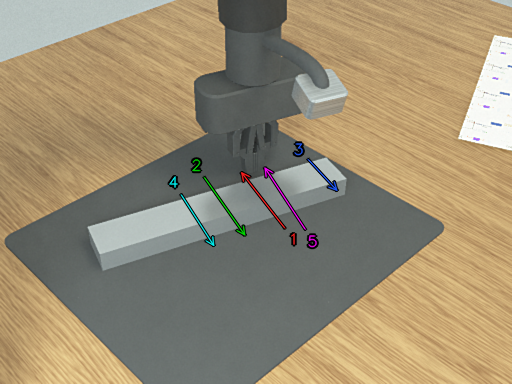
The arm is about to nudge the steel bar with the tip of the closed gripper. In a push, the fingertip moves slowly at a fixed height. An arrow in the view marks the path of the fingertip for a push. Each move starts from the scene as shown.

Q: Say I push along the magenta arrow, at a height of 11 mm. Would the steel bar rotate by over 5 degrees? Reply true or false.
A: true

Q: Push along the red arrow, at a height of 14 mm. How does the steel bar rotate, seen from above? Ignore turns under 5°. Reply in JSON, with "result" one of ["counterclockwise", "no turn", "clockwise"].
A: {"result": "counterclockwise"}

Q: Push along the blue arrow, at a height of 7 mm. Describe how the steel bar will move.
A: It slides, and turns clockwise by about 15° (seen from above).
